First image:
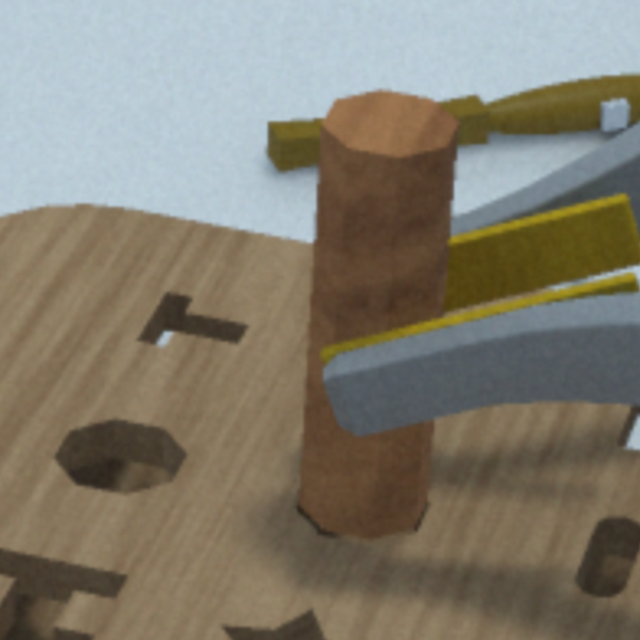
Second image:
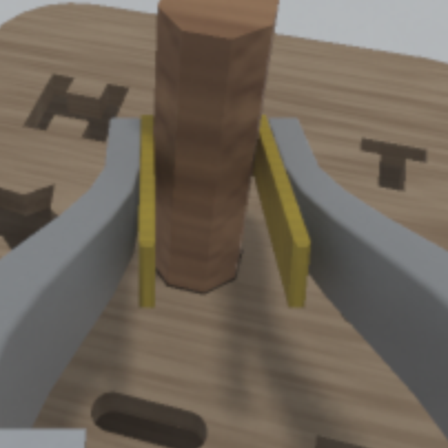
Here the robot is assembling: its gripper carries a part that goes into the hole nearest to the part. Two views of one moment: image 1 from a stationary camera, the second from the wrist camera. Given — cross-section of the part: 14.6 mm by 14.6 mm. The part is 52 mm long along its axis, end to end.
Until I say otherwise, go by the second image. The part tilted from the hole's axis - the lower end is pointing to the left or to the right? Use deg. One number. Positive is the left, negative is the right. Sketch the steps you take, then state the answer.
Lower end at [195, 253]
50 mm back along its center line: [218, 12]
If it were straight, that would be at [214, 12]
The difference has a component of 3.5 px to the right
At about 7.84 px/mm, that's 3.5 / 7.84 = 0.4 mm
Its upper end leans asin(0.4 / 50) = 0° that way
Answer: 0
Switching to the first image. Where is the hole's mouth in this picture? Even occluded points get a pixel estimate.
[362, 505]
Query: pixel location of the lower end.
[363, 502]
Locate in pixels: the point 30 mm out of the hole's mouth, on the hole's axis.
[376, 293]
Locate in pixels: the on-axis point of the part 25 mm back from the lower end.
[376, 325]
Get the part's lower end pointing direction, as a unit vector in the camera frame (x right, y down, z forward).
[-0.06, 0.81, 0.58]
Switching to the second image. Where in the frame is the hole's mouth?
[195, 254]
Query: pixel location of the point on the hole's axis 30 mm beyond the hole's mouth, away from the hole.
[205, 127]
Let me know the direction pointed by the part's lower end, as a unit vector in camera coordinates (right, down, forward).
[-0.02, 0.74, 0.67]
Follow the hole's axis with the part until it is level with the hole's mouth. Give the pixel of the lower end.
[195, 255]
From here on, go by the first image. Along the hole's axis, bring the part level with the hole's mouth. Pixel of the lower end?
[363, 505]
